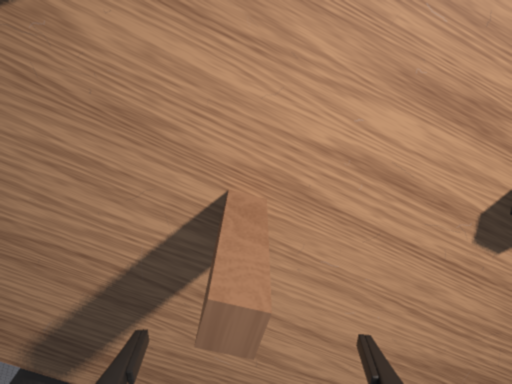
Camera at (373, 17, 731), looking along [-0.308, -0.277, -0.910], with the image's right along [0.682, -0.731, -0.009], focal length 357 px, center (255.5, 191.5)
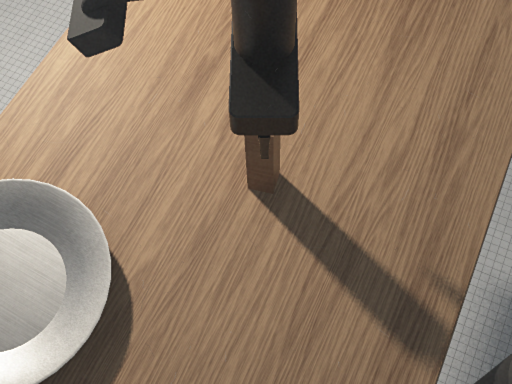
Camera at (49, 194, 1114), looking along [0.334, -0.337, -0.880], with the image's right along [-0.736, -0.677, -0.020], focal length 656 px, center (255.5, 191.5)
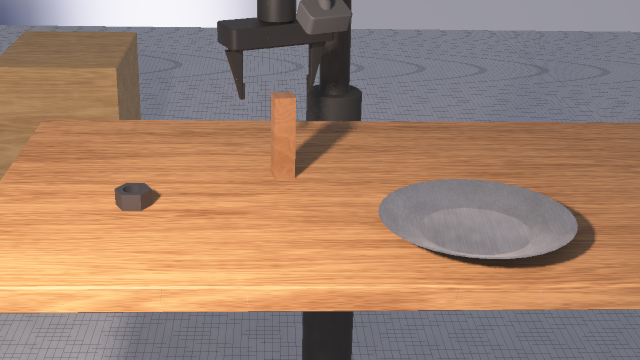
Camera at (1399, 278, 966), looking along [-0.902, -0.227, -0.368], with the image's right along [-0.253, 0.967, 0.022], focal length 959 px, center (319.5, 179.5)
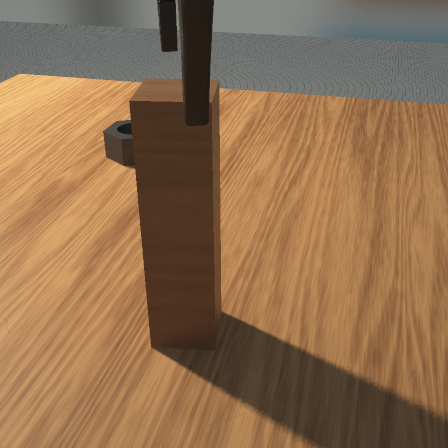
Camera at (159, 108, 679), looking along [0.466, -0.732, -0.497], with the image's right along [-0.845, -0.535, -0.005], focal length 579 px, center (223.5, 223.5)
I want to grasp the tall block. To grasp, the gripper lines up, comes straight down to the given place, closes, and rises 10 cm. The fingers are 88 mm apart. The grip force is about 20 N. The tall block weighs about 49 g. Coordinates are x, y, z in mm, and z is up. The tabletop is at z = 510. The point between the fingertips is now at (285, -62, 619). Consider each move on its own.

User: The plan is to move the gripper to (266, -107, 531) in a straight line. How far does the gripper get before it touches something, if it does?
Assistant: About 78 mm

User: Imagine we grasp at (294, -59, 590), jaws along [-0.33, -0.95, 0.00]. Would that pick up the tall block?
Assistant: No.

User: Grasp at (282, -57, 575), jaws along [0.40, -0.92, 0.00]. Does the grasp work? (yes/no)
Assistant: yes

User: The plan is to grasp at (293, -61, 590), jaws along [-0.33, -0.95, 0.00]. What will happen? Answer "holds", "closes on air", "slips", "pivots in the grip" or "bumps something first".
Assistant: slips

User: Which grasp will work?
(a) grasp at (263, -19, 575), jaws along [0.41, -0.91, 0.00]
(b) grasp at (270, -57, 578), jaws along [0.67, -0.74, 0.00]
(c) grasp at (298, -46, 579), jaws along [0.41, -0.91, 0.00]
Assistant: (b)

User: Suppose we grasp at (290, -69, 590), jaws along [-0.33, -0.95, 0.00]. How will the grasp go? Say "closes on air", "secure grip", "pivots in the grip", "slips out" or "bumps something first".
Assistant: slips out
